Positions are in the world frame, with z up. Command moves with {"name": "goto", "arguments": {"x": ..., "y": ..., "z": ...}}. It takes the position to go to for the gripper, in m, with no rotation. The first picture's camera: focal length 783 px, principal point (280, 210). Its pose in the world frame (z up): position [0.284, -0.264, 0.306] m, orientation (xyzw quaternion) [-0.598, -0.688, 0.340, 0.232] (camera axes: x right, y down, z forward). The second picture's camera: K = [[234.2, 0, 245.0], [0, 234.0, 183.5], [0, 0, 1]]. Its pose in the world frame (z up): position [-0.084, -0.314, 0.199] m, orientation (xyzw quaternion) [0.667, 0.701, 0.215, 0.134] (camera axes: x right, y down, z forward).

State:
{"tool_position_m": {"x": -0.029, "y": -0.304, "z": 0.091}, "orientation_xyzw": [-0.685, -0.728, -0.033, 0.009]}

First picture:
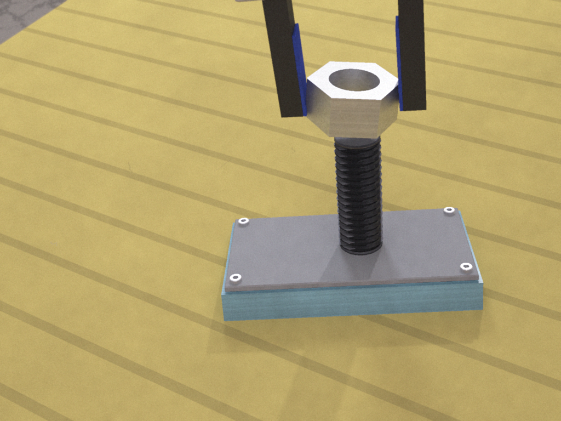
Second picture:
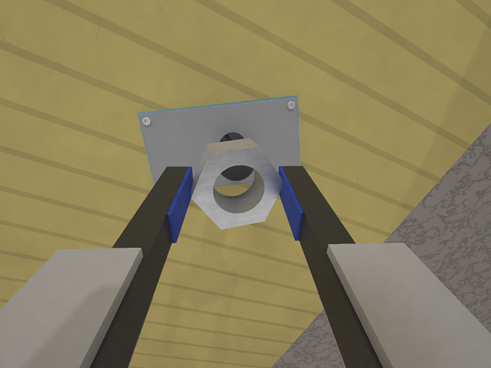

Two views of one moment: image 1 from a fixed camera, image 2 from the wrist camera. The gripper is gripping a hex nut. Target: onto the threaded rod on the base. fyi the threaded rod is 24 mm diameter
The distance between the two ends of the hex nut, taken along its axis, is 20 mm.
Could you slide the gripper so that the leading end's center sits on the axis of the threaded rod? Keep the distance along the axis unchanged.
{"name": "goto", "arguments": {"x": -0.034, "y": -0.302, "z": 0.090}}
